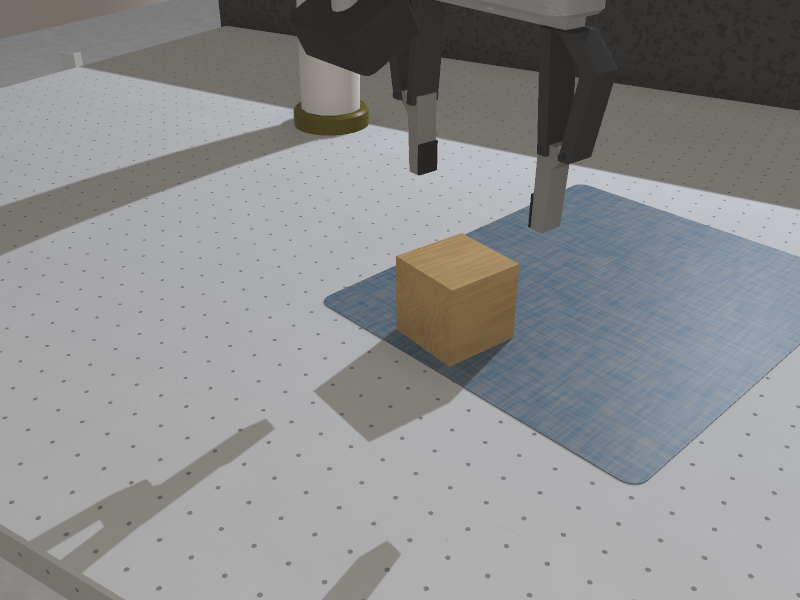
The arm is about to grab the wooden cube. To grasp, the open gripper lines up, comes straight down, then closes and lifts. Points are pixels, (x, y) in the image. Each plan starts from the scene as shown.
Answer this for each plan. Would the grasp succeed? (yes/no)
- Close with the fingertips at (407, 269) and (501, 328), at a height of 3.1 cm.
yes
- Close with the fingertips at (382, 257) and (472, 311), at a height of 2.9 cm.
no
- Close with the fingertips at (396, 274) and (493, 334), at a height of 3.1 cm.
yes
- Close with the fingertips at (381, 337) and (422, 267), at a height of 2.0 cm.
no
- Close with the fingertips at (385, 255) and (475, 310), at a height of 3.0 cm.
no
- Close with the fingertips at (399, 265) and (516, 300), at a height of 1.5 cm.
no
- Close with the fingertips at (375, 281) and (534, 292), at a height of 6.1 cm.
no
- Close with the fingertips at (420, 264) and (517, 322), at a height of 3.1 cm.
yes
